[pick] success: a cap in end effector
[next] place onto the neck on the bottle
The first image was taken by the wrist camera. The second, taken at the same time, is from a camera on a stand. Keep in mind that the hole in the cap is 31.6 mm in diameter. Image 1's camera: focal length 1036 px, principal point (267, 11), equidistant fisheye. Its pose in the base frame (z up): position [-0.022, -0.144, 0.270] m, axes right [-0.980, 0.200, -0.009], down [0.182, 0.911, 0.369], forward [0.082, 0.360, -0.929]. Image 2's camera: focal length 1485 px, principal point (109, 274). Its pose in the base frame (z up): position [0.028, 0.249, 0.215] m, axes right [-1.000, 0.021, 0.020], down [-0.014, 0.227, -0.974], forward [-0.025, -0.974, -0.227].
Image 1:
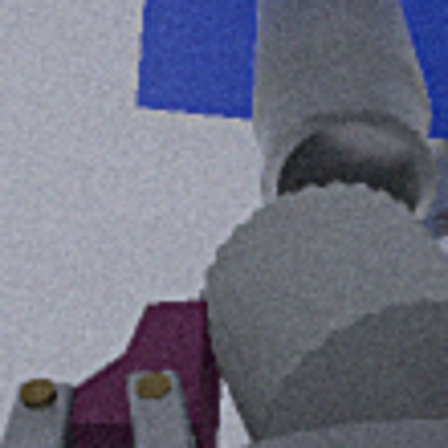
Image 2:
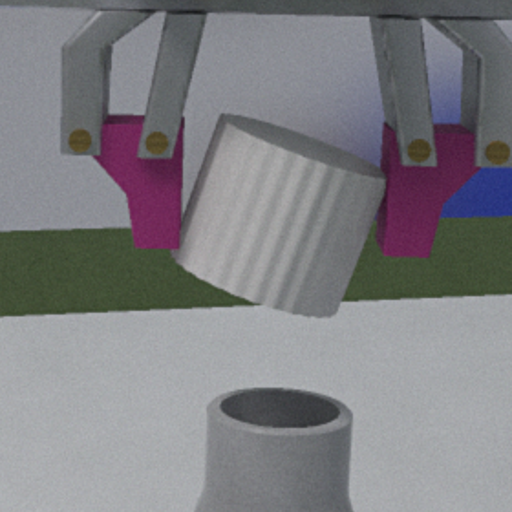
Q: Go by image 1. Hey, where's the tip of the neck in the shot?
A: (350, 188)
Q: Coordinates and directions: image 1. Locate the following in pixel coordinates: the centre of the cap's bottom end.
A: (317, 288)
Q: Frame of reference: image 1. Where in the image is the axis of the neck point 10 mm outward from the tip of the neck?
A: (353, 219)
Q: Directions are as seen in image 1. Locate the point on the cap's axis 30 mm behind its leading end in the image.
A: (395, 413)
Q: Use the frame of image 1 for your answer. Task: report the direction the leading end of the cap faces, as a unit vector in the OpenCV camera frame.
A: [-0.30, -0.33, 0.90]
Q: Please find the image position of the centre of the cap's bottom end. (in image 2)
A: (253, 281)
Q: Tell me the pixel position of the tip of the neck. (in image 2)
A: (279, 408)
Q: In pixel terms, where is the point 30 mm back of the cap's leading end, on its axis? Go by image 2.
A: (304, 145)
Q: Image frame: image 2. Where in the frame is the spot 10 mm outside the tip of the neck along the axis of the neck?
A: (281, 363)
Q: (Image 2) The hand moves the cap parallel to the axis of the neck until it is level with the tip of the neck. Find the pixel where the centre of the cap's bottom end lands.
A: (248, 407)
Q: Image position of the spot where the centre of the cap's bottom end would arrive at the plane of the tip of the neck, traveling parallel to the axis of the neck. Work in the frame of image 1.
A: (311, 193)
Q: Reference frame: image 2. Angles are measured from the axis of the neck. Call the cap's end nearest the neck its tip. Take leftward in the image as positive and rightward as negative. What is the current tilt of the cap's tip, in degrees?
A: 18°
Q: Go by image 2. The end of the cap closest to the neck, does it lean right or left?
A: It leans left.
